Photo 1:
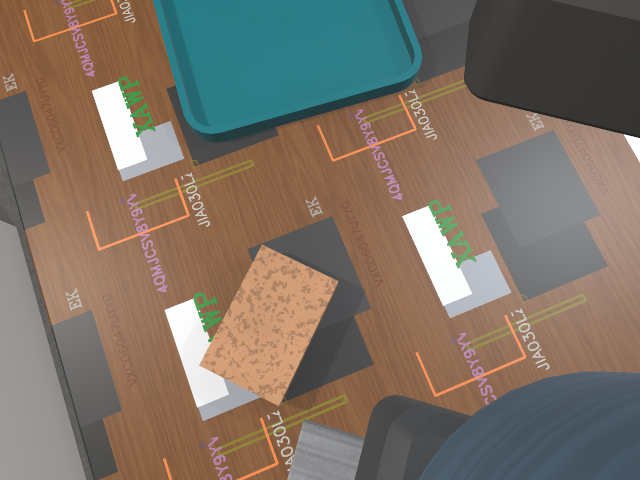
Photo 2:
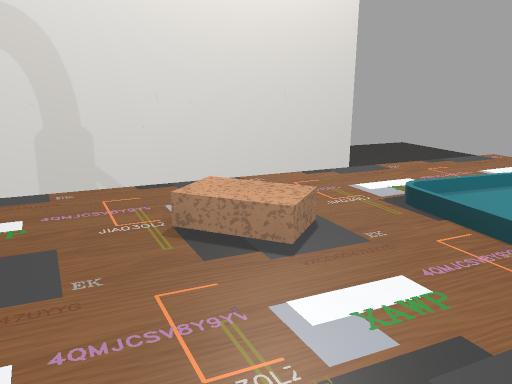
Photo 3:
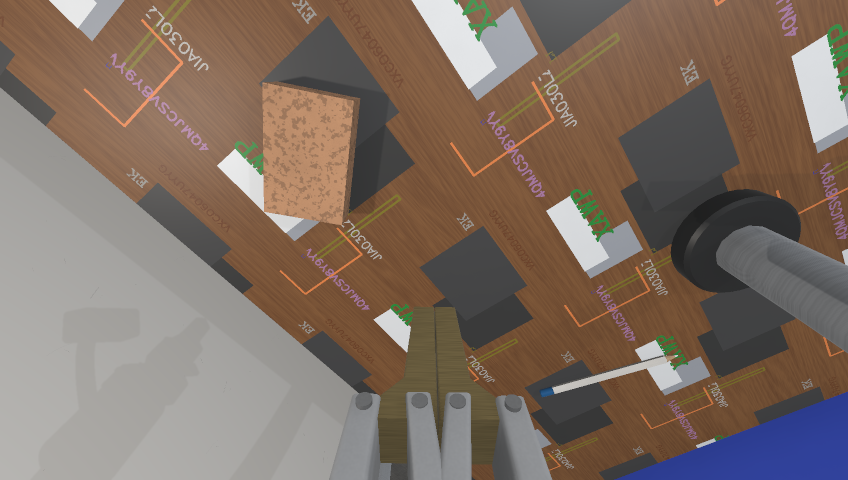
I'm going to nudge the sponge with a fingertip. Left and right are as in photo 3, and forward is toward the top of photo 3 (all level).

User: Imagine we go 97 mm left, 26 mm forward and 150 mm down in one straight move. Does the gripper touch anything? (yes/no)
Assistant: yes
